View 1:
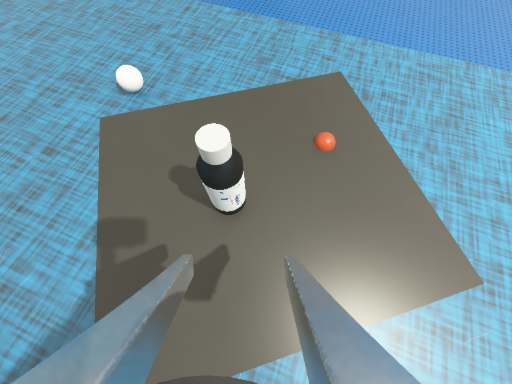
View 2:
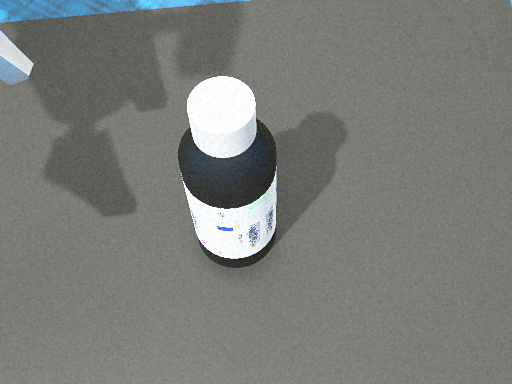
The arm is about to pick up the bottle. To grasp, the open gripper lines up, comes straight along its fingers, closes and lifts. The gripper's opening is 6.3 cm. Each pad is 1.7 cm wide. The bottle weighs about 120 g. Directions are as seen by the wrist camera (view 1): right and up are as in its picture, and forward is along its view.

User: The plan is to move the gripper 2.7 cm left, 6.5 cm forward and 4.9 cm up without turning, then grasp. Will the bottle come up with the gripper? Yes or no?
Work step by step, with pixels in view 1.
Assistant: Open fingertips: (185, 193) and (248, 193)
Their height above the table: 7.3 cm
Way in: clear.
The fingers overlap it by 1.0 cm from their tips.
They only catch its edge, so the first finger pushes it aside.
Answer: No
